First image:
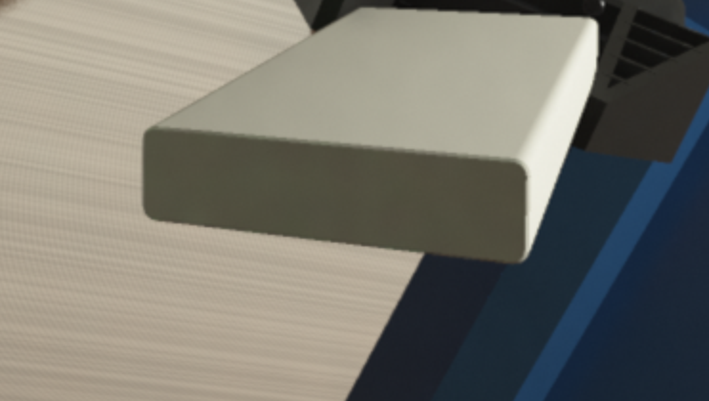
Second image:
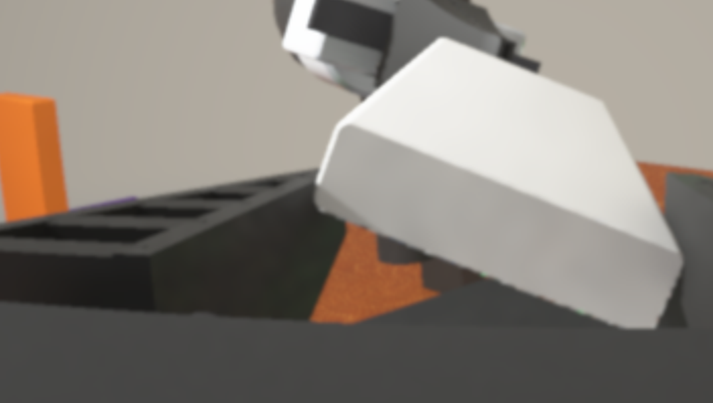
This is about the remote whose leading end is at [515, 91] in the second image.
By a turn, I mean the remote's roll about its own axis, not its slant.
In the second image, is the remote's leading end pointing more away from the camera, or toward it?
Away
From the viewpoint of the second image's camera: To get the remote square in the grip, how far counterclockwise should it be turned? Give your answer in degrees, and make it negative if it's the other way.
21
